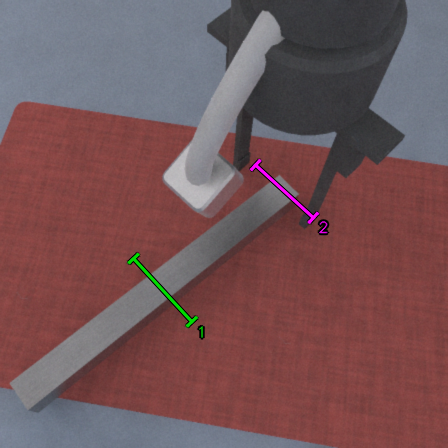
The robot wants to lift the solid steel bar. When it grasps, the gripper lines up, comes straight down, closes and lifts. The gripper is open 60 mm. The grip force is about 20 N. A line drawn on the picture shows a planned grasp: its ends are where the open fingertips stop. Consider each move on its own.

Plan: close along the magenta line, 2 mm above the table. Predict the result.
It swings in the fingers, since they grip too far from its center of mass.

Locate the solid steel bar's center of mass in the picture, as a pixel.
[167, 285]

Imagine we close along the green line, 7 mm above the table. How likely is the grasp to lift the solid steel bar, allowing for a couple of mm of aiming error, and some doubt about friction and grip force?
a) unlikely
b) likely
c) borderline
b
